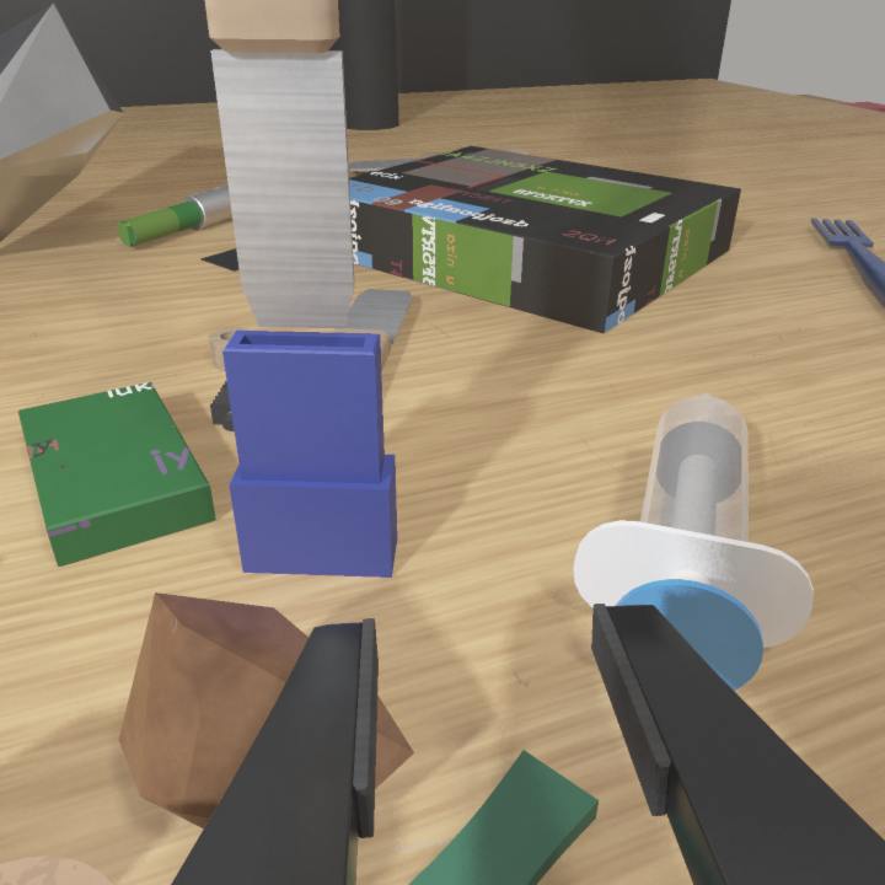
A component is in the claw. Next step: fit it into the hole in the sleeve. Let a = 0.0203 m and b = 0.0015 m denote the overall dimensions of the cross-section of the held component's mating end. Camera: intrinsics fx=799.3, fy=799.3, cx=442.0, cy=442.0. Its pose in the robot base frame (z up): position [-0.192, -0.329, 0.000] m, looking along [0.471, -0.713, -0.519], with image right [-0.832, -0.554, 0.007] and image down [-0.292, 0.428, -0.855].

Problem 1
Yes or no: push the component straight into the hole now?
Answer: Yes. It's lined up and straight, so push it straight in.
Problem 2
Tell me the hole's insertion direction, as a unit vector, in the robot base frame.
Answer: [0.00, 0.00, -1.00]
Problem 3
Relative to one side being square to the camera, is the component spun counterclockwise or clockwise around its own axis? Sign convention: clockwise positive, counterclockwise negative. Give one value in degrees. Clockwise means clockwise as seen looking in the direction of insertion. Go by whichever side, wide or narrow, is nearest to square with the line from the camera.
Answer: 13
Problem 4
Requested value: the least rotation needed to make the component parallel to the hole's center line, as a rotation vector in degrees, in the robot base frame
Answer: [0, 0, 0]
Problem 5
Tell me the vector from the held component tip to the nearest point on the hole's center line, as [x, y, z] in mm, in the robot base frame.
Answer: [0.0, 0.1, 0.0]
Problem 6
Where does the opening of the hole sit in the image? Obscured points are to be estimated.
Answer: (302, 340)
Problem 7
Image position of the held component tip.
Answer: (302, 326)
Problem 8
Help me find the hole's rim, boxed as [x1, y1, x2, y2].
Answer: [238, 334, 365, 347]
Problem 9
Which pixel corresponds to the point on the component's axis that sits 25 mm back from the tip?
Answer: (289, 189)
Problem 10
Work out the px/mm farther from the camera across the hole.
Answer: 2.2
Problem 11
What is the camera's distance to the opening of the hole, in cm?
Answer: 15.3 cm
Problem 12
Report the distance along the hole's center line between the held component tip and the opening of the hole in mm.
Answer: 2.8 mm
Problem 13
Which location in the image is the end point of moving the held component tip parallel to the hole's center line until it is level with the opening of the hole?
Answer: (303, 340)
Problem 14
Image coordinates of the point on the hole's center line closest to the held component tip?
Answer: (301, 326)
